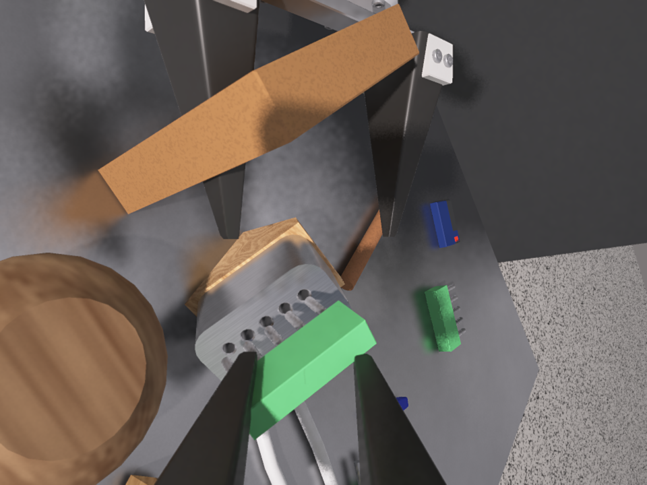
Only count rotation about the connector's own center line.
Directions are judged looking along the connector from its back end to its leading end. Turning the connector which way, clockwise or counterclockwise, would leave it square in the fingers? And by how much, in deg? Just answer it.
29° clockwise
